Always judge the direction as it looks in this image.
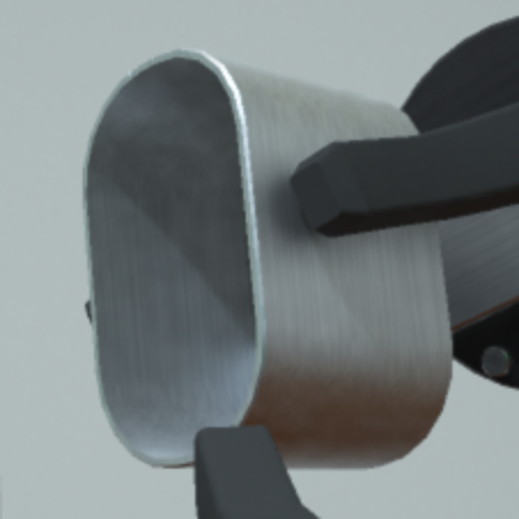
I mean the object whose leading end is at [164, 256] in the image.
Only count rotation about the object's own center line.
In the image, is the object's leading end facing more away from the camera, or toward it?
toward
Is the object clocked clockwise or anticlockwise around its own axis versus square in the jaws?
clockwise
